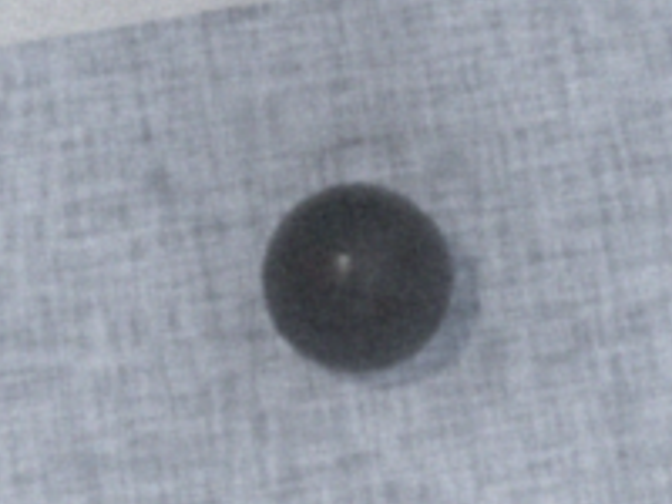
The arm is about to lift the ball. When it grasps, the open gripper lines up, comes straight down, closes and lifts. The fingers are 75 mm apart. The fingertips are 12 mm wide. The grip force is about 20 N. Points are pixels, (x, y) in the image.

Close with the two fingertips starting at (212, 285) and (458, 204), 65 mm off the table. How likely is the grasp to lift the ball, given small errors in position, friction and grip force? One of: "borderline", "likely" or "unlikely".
unlikely
